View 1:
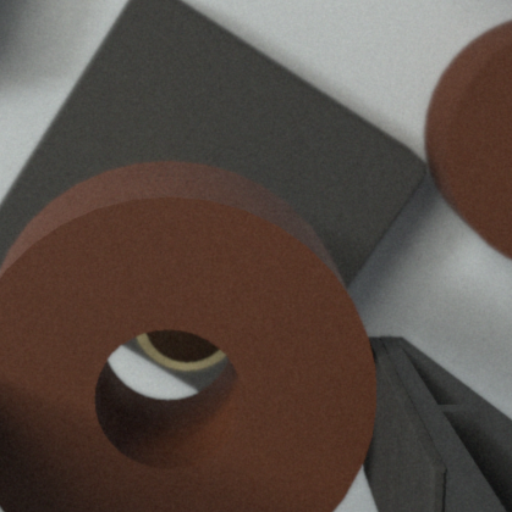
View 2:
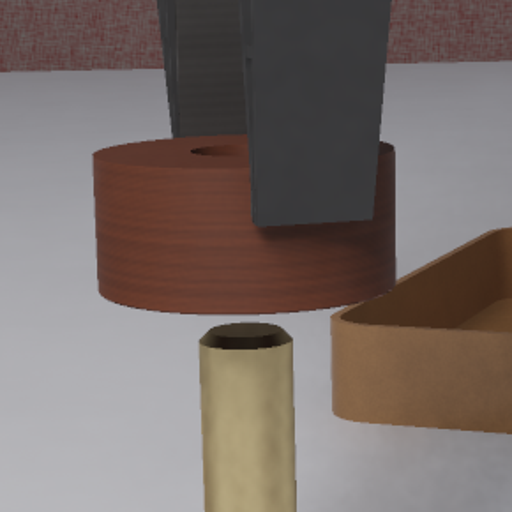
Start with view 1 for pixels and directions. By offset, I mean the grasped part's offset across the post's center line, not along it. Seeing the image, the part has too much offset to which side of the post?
The left
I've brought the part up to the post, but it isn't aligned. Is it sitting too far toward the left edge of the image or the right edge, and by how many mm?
The left edge, 2.3 mm
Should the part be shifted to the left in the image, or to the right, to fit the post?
It should be shifted to the right.
